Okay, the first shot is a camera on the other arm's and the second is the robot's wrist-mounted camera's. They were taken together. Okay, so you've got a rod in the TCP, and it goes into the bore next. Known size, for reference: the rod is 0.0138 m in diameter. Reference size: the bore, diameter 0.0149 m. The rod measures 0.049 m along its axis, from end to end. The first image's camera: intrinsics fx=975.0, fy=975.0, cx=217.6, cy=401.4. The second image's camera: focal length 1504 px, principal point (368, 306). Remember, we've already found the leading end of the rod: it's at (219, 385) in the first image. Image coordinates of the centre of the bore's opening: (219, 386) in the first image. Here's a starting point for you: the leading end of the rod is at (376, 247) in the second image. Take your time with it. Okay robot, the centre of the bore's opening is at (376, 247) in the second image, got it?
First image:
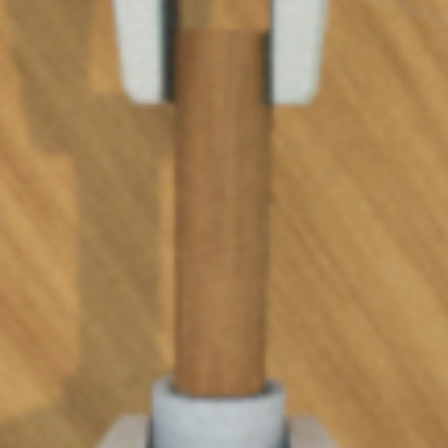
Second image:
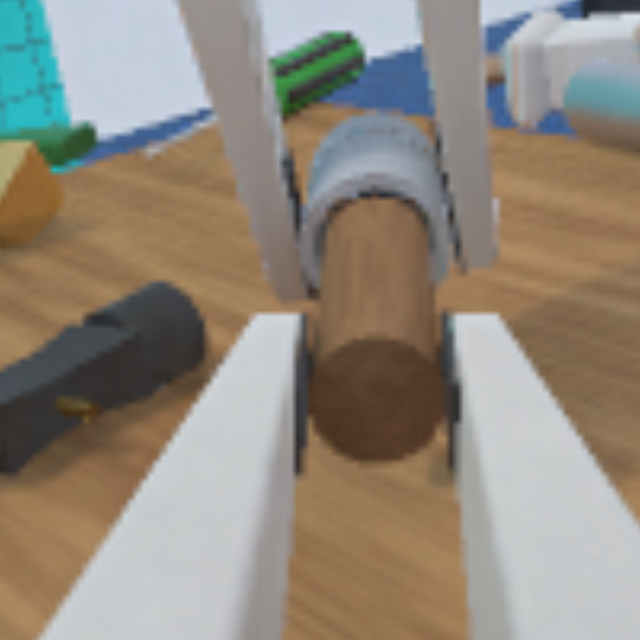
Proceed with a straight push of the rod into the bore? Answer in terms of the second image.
Yes. It's lined up and straight, so slide it straight in.
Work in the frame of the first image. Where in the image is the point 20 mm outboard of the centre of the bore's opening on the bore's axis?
(221, 252)
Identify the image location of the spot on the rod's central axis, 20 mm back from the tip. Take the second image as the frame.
(376, 300)
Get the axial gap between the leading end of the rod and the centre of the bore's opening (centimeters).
0.02
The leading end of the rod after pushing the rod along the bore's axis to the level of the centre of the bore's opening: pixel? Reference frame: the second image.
(376, 247)
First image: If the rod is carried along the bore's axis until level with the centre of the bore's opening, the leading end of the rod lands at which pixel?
(219, 386)
